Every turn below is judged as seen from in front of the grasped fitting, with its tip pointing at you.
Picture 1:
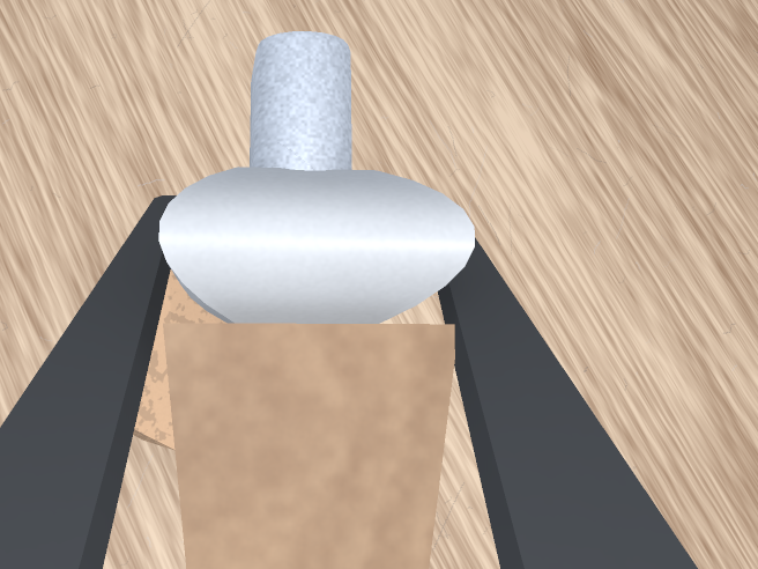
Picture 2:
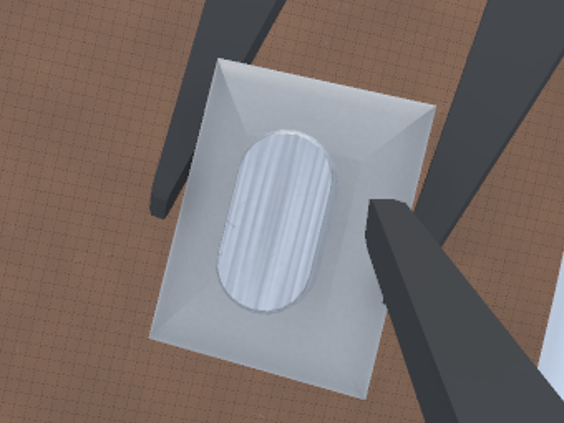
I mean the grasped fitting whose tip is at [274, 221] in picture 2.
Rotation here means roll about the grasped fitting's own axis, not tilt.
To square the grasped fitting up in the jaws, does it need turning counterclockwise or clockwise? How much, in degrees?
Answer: Clockwise, 6 deg
